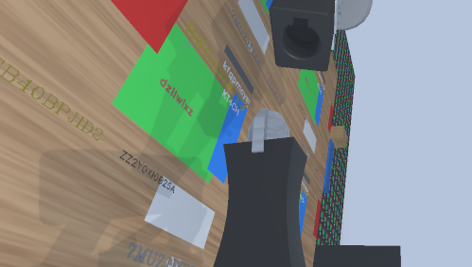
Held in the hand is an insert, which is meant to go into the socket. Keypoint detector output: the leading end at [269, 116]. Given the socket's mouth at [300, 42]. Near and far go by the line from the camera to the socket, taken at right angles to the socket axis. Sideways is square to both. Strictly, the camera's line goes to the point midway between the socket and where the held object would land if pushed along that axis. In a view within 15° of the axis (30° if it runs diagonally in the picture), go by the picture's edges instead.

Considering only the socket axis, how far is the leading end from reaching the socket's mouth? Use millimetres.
25 mm
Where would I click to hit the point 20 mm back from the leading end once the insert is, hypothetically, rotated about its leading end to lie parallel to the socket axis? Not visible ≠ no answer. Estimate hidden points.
[251, 176]
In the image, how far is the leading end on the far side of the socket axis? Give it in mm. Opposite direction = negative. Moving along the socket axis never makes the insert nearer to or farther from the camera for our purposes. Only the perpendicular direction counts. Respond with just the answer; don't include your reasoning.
9
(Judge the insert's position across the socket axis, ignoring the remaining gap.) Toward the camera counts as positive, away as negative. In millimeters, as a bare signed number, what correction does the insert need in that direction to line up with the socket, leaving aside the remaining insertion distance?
9
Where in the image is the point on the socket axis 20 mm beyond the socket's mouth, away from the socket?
[289, 83]
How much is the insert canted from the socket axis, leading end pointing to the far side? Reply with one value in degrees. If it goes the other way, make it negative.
-13
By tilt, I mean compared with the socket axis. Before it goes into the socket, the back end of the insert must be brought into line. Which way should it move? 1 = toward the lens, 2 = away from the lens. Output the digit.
1
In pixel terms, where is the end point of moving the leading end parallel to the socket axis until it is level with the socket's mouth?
[286, 63]
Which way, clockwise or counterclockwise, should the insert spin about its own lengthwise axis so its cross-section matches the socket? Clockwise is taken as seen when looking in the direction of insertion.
clockwise
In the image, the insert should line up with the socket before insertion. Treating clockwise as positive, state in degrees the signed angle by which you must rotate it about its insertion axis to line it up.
+12°
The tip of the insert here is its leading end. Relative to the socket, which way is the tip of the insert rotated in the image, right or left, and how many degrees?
Left, 12 degrees
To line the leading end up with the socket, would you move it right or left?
right
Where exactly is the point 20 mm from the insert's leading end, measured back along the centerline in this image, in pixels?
[266, 186]
